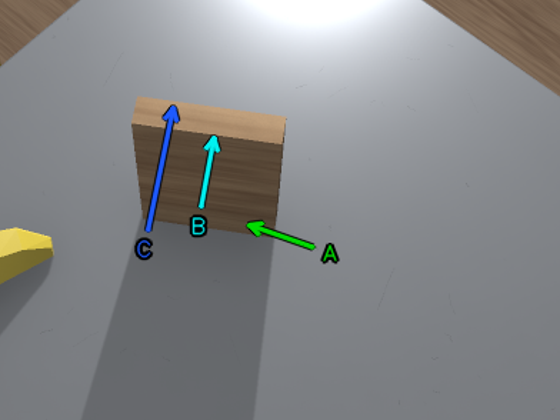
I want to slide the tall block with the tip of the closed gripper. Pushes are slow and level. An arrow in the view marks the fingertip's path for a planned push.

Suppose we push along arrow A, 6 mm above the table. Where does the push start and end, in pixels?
From (312, 247) to (249, 225)

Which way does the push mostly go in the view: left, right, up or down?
left

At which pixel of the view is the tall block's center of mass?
(209, 171)

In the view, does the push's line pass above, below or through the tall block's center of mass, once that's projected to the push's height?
Through it

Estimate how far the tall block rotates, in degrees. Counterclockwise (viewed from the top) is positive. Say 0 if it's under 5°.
0
